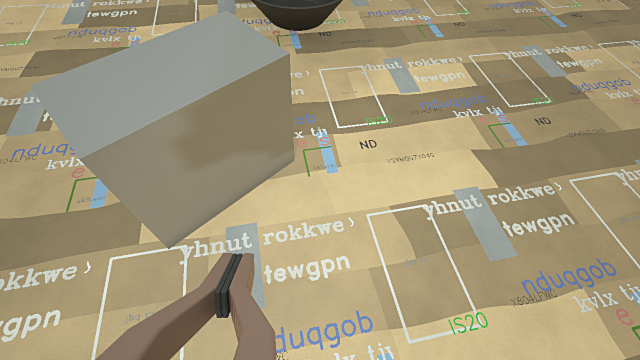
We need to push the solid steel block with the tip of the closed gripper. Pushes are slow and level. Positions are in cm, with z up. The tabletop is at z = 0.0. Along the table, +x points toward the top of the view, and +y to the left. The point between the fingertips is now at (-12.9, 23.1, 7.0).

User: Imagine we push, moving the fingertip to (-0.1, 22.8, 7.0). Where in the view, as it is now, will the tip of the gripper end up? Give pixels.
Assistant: (271, 82)

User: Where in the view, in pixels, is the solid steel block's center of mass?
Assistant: (196, 132)

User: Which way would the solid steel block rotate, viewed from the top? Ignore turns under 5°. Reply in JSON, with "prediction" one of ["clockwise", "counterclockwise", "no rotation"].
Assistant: {"prediction": "counterclockwise"}

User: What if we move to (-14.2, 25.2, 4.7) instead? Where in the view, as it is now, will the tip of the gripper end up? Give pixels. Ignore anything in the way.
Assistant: (199, 306)

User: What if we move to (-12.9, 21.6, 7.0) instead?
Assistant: (272, 265)

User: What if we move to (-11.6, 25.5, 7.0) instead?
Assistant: (192, 235)

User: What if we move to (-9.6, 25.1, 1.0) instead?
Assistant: (233, 245)

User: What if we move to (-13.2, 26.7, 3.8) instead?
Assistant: (180, 289)

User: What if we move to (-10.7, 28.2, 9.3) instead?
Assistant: (116, 193)

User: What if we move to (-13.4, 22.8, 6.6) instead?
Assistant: (244, 278)
